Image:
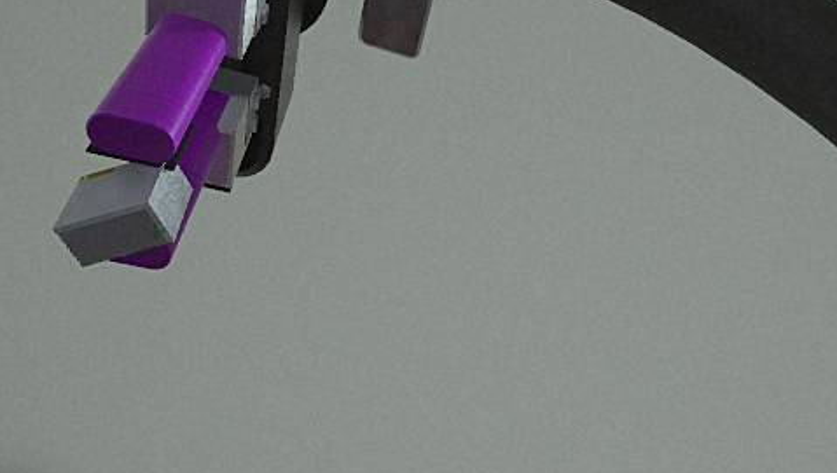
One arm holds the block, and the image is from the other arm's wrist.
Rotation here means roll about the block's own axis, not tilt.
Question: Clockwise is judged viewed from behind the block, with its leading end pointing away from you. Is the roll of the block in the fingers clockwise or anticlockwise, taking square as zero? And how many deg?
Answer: Clockwise, 31°

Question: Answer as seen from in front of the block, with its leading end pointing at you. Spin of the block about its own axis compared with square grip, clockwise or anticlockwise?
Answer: Anticlockwise
